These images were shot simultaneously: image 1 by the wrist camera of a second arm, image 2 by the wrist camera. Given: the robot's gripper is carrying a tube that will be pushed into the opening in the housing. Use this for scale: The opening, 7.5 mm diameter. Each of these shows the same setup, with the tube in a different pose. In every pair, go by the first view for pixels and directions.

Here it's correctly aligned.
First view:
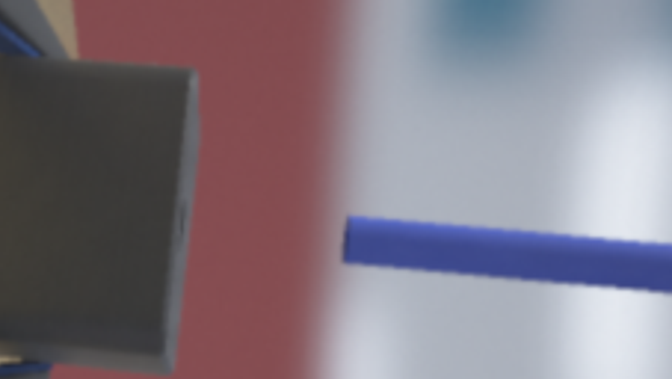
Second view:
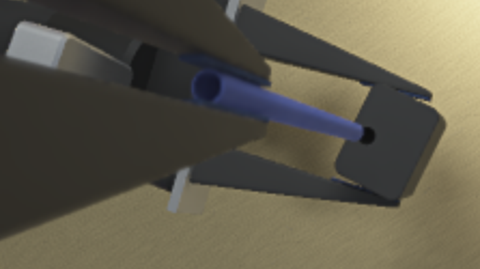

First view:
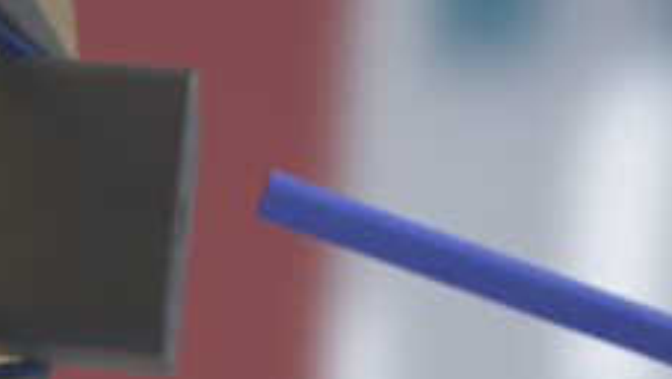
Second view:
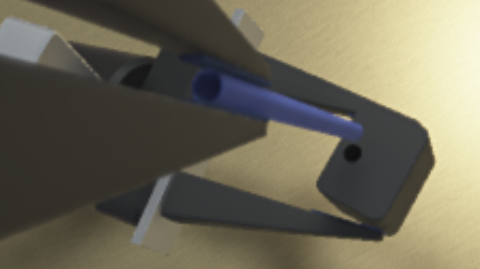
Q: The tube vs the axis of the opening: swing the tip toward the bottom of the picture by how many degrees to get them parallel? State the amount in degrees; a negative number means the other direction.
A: +15

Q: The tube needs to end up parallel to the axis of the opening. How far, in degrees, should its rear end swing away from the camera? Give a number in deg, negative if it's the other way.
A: -1
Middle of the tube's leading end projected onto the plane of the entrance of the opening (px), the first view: [186, 186]

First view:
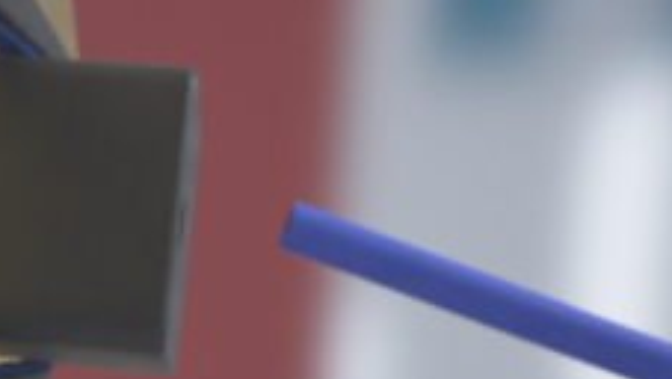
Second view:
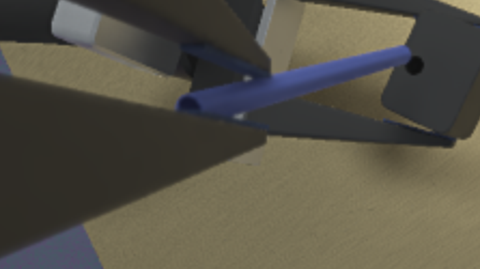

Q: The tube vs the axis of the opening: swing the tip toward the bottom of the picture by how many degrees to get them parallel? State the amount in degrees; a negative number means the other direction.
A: +16

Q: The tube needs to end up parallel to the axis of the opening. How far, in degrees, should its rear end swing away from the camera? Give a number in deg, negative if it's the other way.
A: -1
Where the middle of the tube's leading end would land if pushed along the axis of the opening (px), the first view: [182, 215]
